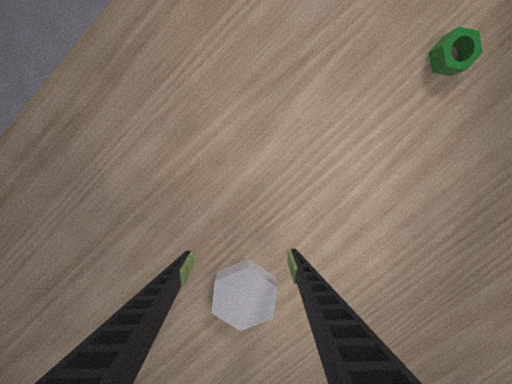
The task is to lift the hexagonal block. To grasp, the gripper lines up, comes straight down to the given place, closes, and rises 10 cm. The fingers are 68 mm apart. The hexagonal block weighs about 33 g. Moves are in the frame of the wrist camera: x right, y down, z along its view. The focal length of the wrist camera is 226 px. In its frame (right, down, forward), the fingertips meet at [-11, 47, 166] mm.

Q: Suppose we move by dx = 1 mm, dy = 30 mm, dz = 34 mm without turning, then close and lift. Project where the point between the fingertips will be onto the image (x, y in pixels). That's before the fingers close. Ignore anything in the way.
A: [244, 278]

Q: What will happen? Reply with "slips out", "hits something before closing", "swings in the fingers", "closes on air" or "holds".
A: holds

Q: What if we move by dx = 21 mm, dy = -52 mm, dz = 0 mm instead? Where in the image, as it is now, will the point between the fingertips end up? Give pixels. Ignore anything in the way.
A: [269, 186]

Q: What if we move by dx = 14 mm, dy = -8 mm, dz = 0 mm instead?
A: [260, 245]

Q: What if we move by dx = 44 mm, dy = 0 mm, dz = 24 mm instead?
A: [295, 248]
